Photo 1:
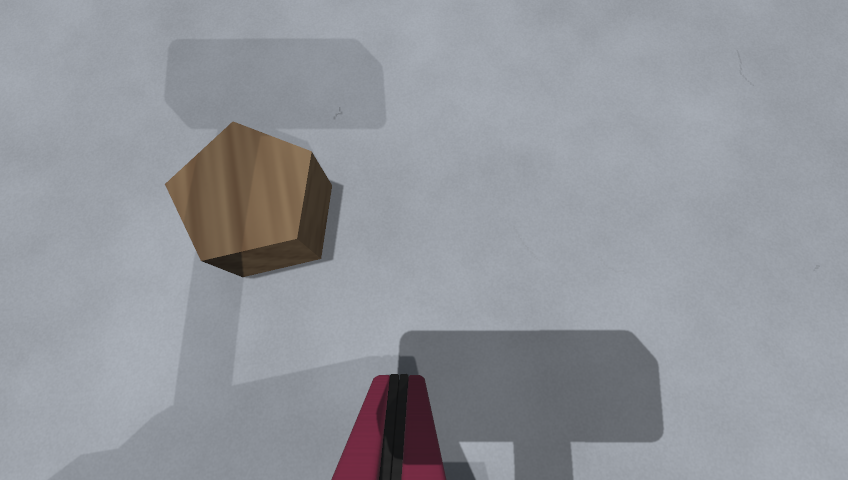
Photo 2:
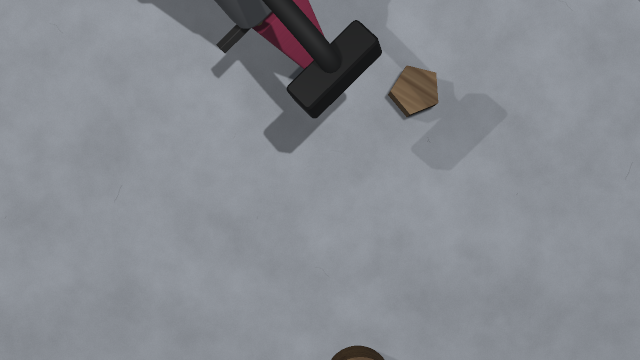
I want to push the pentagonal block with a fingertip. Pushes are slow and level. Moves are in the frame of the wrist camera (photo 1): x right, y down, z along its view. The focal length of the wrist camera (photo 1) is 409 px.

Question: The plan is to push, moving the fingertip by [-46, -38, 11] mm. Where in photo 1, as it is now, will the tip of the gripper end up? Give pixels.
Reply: [249, 242]

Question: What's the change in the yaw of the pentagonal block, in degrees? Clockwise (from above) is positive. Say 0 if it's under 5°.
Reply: 24

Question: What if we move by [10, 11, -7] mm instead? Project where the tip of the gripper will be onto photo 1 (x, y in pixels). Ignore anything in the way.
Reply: [435, 436]

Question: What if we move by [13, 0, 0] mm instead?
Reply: [447, 383]

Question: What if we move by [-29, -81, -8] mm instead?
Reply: [282, 74]

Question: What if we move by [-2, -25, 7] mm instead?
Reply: [396, 287]
